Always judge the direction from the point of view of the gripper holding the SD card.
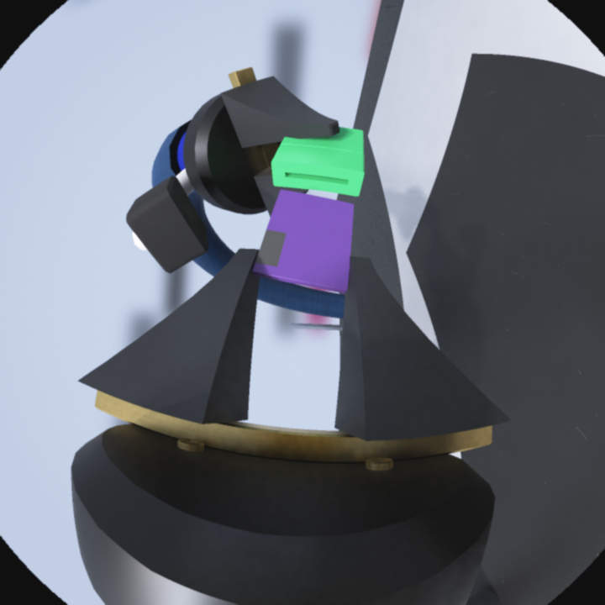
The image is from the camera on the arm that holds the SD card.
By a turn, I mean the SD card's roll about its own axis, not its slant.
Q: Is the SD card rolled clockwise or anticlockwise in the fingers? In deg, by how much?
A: Clockwise, 5°
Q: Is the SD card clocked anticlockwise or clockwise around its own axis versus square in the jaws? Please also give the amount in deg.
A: Clockwise, 5°
